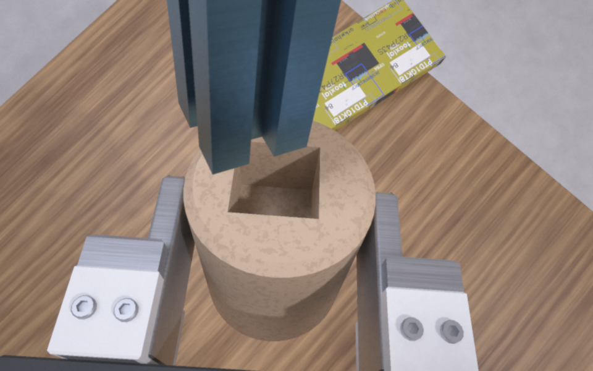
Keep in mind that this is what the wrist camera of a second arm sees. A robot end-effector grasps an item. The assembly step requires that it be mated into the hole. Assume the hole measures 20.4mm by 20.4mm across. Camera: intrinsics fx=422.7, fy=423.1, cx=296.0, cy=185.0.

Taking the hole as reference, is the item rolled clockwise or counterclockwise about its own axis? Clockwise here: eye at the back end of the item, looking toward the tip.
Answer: Counterclockwise

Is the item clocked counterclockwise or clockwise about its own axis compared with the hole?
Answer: Counterclockwise

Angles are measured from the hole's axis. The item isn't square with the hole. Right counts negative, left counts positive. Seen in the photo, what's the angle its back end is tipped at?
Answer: -4°

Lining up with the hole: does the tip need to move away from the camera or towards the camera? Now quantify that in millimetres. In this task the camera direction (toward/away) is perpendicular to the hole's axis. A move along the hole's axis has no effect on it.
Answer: Towards, 2.1 mm

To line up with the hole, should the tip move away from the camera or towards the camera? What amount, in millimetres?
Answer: Towards, 2.1 mm

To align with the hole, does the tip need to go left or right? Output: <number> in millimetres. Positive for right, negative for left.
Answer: 7.7

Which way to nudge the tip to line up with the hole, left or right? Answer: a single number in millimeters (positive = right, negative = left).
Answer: 7.7

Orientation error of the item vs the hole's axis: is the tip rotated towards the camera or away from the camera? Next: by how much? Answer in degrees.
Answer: Towards, 3°

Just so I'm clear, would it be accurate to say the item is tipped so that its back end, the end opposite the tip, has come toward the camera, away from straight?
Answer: No
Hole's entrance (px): [276, 177]
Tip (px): [241, 125]
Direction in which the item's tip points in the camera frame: [-0.14, 0.59, 0.80]
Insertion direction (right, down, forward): [-0.07, 0.54, 0.84]
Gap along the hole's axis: 16.2 mm
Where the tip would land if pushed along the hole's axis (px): [244, 170]
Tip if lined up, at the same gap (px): [279, 133]
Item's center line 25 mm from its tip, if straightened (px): [236, 18]
